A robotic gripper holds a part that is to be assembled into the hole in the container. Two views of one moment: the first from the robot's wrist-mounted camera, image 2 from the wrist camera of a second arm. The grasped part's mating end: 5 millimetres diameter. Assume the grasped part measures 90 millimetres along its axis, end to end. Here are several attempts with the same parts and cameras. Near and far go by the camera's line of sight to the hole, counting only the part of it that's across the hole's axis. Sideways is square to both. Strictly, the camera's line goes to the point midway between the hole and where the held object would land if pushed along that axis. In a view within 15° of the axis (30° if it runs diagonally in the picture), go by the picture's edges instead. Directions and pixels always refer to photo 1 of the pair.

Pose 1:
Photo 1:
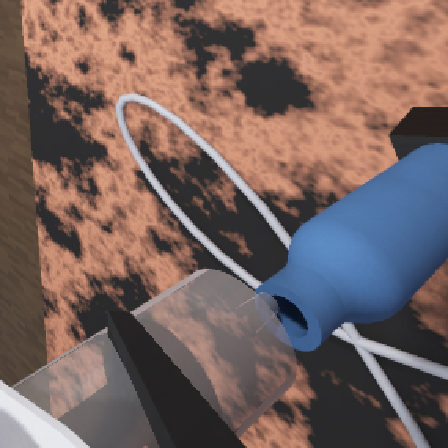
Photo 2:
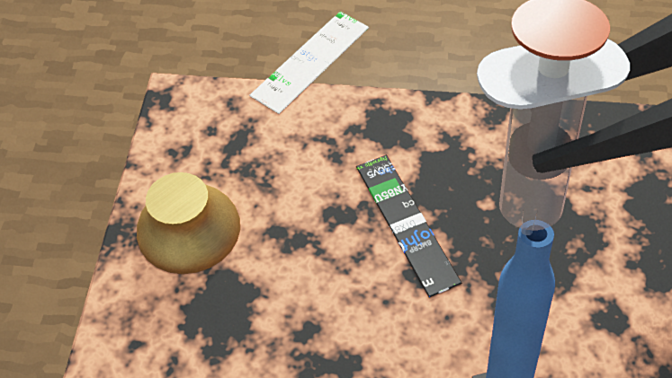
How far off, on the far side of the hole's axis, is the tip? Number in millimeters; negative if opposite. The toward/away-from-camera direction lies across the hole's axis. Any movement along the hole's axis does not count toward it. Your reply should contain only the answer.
1
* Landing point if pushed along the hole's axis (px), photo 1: [268, 302]

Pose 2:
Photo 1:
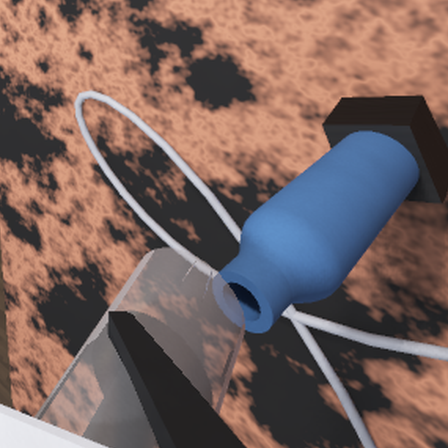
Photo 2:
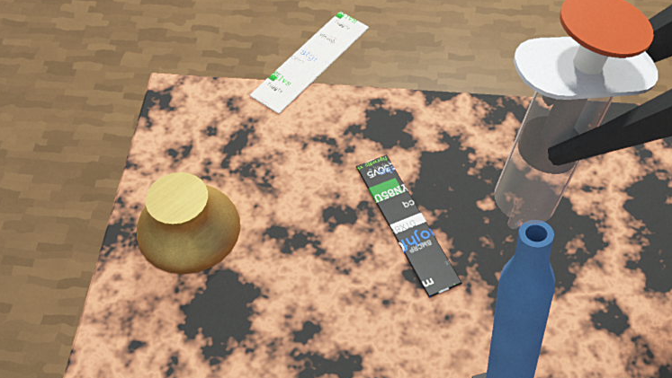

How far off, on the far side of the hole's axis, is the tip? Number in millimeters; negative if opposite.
1
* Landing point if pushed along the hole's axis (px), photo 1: [203, 267]

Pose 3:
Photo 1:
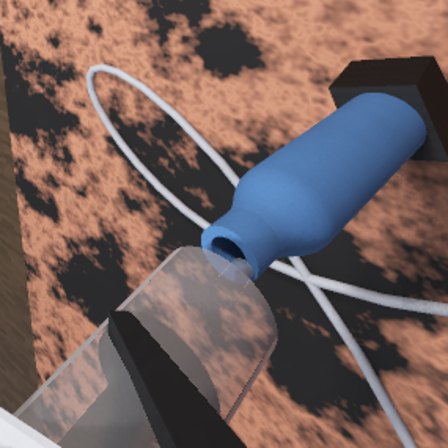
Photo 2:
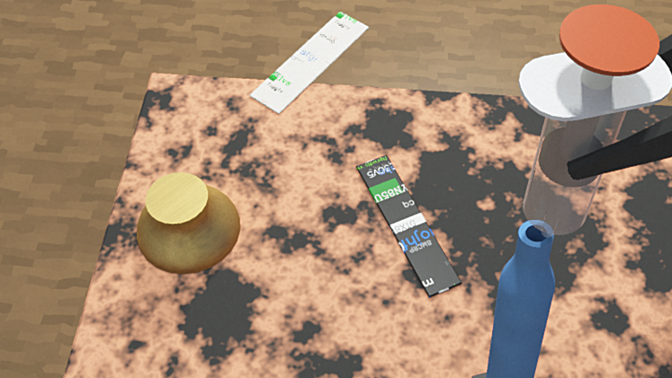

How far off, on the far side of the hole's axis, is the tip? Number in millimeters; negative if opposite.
-2
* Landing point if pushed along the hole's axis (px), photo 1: [245, 265]

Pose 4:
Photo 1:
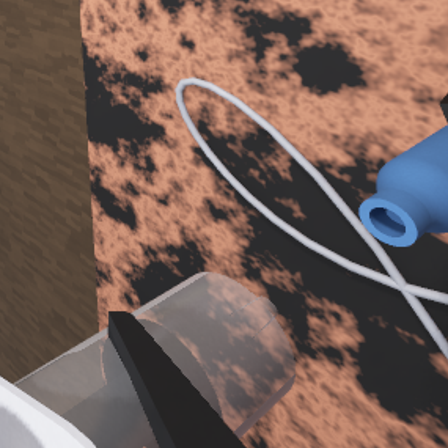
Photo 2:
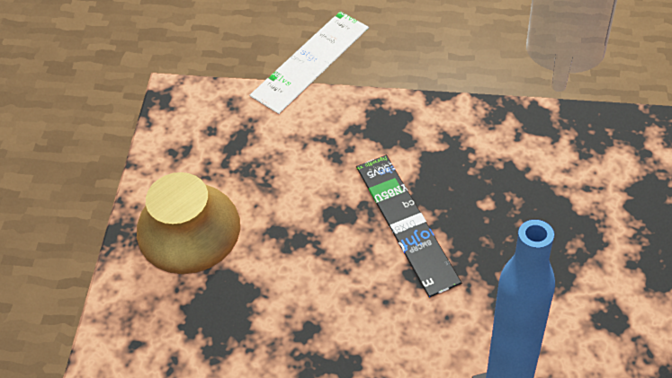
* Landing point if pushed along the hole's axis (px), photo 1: [380, 220]

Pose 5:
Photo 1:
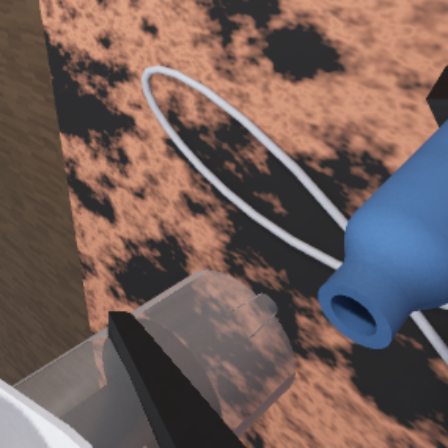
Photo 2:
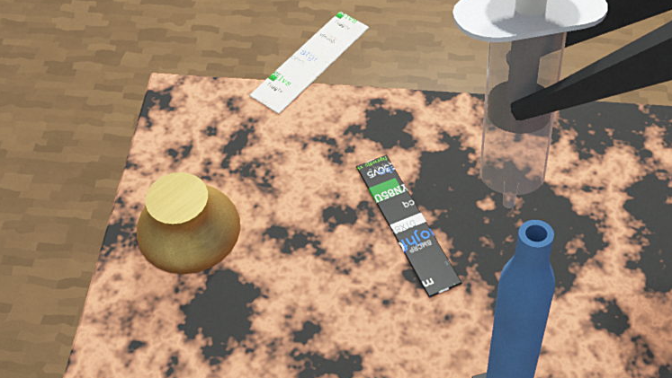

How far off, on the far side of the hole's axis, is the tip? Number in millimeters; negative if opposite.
3
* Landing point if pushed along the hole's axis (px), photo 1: [294, 276]

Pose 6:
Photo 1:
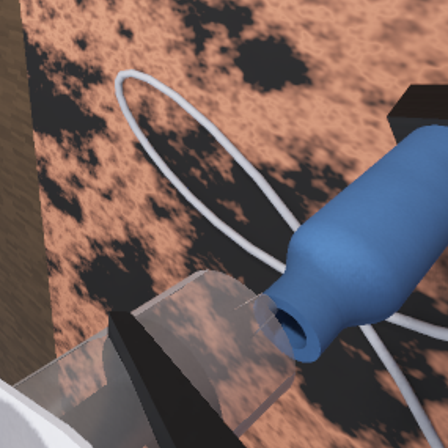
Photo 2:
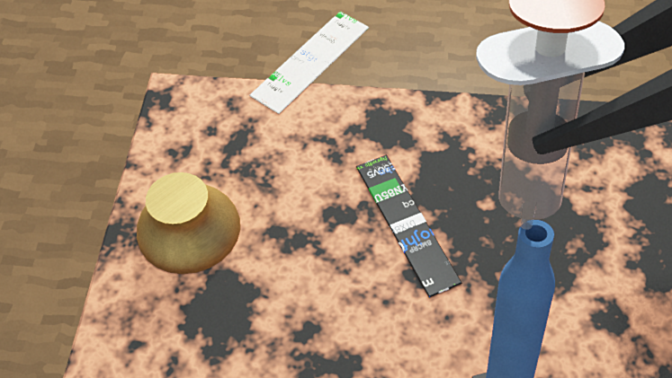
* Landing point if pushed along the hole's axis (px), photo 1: [267, 303]
